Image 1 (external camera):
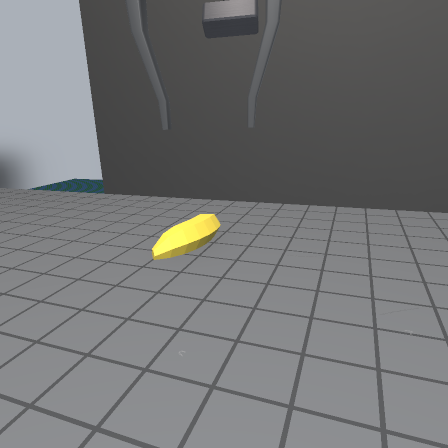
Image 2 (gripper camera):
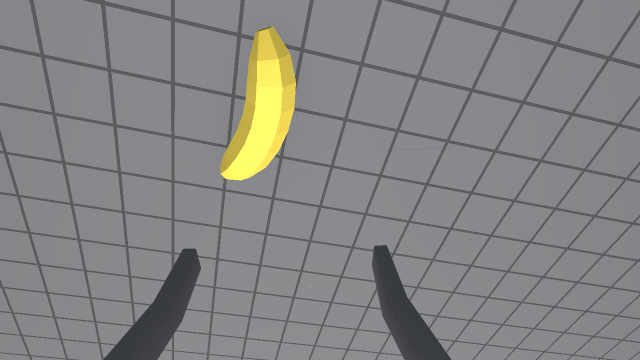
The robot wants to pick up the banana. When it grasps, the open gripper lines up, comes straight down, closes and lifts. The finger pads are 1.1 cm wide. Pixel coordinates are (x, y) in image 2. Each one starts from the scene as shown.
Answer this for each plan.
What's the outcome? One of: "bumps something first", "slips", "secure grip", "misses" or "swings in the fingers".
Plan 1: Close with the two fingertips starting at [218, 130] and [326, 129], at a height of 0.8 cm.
secure grip
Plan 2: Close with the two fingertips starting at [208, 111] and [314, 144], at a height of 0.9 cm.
secure grip
